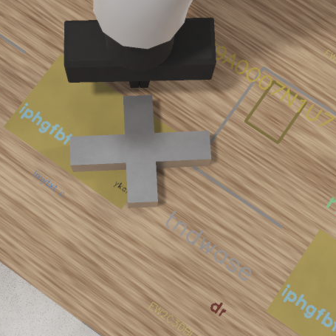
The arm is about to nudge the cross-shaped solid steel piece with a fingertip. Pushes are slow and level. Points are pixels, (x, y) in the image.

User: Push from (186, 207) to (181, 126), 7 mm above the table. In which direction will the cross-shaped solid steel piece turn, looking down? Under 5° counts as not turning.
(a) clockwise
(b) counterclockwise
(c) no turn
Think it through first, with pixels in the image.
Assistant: In the image, it goes mostly up.
The center of mass is at (140, 151).
The push's line passes right of the center of mass.
Pushing up, right of the center of mass, turns it counterclockwise.
Answer: b
